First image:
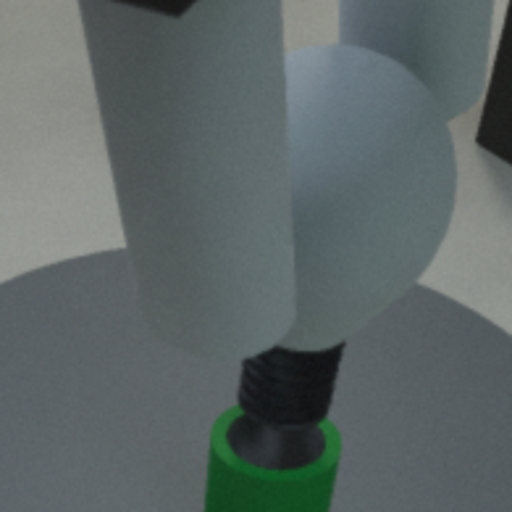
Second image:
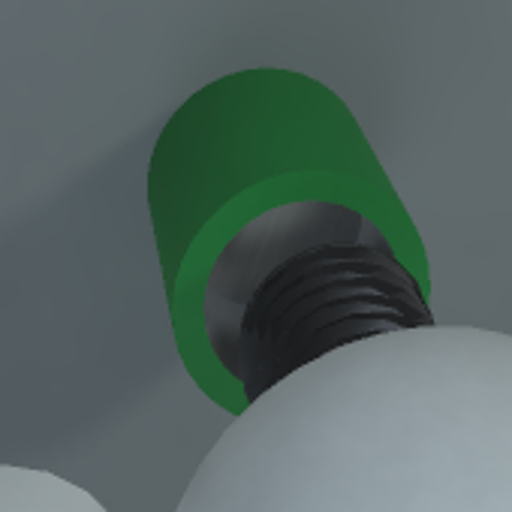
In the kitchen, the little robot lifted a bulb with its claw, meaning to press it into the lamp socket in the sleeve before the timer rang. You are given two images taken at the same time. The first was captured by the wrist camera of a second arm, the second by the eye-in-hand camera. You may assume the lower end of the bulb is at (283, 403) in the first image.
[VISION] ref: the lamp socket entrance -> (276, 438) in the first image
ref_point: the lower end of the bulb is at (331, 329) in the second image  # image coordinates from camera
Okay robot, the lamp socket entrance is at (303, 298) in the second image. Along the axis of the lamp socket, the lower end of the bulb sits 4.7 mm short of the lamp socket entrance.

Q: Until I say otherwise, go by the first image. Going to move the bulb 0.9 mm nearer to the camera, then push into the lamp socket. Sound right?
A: No. Tilt the bulb's back end 2.3° to the left, pivoting on its leading end. Then make that move, and slide it straight in.
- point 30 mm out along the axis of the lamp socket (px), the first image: (307, 213)
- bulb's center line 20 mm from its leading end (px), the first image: (310, 258)
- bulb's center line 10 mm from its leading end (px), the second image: (364, 426)
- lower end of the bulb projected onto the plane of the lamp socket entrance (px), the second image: (317, 294)
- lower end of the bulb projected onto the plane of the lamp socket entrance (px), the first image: (278, 434)
